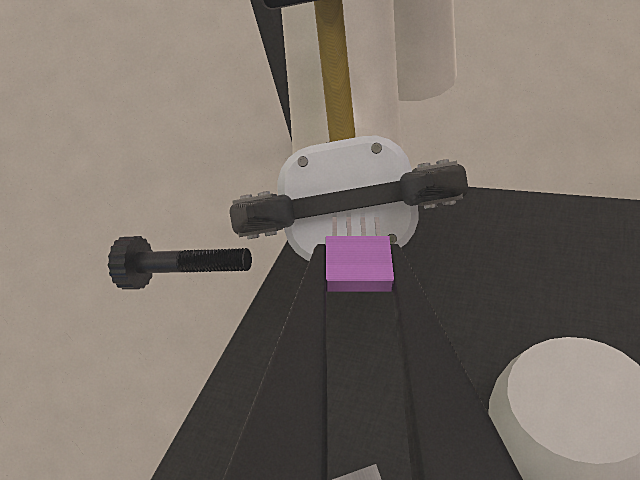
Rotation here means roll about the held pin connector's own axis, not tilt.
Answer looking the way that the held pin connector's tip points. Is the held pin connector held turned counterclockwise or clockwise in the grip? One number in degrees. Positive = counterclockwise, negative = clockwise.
0.0
